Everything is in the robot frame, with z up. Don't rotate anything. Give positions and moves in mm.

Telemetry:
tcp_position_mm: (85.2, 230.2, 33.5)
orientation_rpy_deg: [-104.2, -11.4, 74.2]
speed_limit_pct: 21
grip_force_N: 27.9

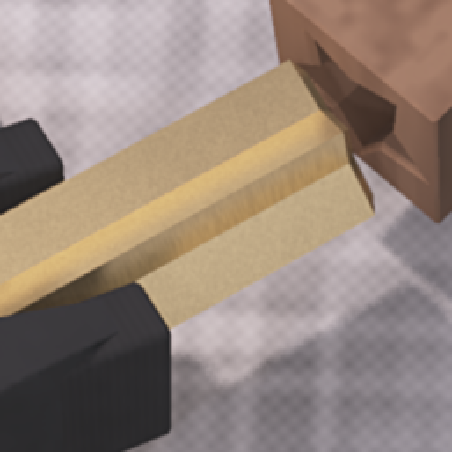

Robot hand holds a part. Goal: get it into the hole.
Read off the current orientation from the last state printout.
[-104.2, -11.4, 74.2]
